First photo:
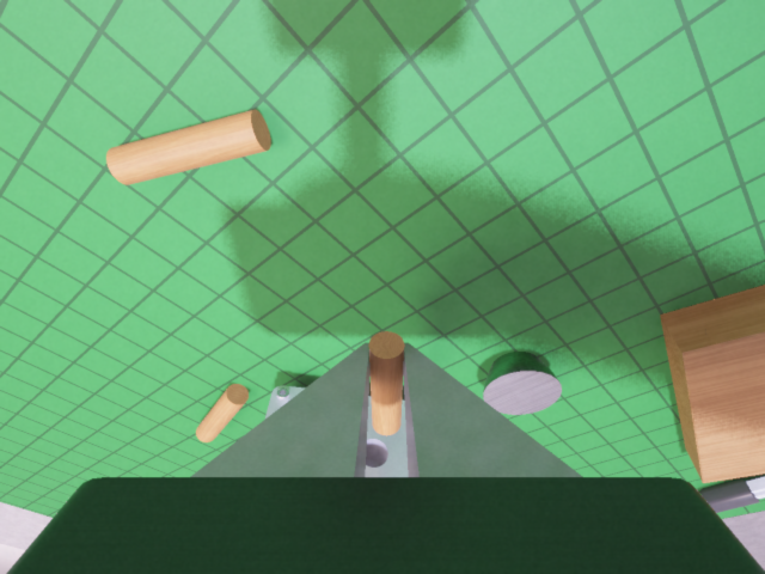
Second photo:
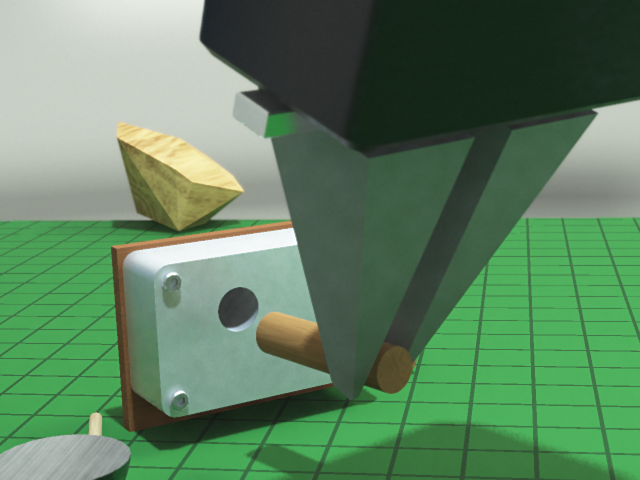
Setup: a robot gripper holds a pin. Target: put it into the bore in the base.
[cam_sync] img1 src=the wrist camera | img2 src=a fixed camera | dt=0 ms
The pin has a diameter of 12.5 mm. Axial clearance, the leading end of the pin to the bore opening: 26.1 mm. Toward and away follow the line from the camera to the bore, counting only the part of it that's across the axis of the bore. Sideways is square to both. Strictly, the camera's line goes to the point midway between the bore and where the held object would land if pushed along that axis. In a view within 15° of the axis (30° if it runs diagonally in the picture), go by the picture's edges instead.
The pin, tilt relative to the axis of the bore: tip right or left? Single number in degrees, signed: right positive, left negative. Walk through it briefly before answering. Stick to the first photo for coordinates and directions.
Tip at (386, 422)
50 mm back along its center line: (386, 348)
If it were straight, that would be at (409, 349)
The difference has a component of 22.1 px left
At about 2.82 px/mm, that's 22.1 / 2.82 = 7.8 mm
Its tail end leans asin(7.8 / 50) = 9° that way, so its tip points right
Final answer: 9

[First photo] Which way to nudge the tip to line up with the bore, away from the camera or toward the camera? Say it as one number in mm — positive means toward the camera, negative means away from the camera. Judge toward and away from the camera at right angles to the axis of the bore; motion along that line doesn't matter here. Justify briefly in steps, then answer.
The first photo: tip at (386, 422), bore at (373, 452)
The second photo: tip at (272, 332), bore at (238, 309)
Let g be the gap along the axis, d the offset away from the first photo's camera, and s the offset to the right in the first photo
s ≈ 1.6 mm
In the first photo it looks 13.5 mm out along the axis: 0.46 g + 0.89 d - 0.01 s = 13.5
In the second photo it looks 2.2 mm across the axis (down is positive): 0.95 d + 0.3 s = 2.2
Solving: g = 25.9 mm, d = 1.8 mm
Final answer: 1.8
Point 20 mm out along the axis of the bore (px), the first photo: (379, 431)
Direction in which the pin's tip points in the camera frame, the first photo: [0.00, 0.73, 0.68]
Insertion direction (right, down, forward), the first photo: [-0.16, 0.72, 0.68]
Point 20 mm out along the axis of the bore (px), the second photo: (268, 322)
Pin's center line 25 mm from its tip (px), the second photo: (328, 349)
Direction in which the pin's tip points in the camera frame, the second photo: [-0.64, -0.13, 0.76]
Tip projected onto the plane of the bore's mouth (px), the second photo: (233, 314)
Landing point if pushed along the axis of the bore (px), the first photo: (377, 450)

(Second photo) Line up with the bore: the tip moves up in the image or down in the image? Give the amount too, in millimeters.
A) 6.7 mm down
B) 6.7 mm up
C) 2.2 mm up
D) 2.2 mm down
C

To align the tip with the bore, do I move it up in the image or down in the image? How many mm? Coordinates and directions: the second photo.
2.2 mm up
